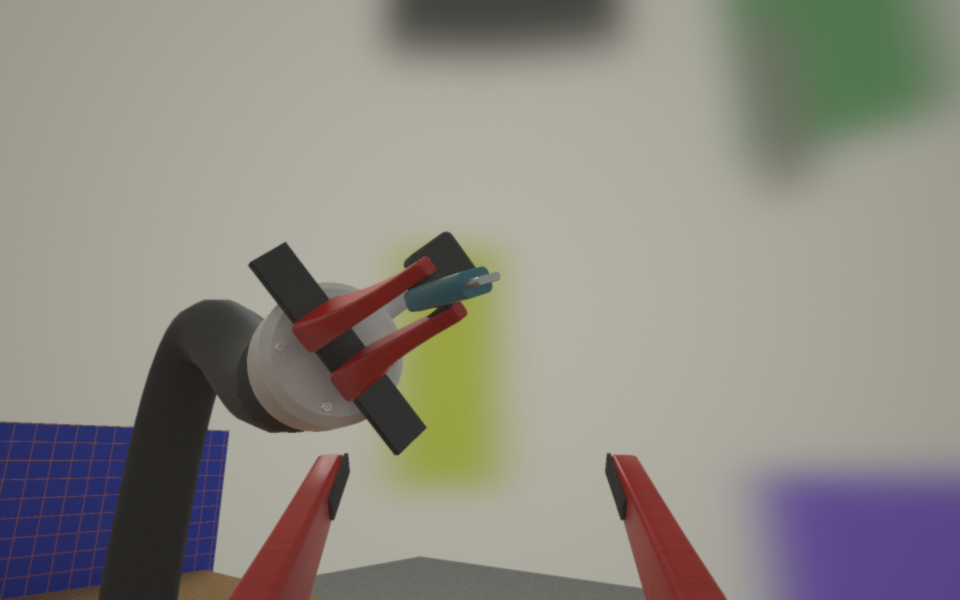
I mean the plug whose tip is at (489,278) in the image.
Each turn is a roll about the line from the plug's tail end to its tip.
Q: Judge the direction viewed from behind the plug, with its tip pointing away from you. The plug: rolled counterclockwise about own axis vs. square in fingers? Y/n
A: yes

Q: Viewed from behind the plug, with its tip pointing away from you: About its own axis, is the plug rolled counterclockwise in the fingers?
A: yes
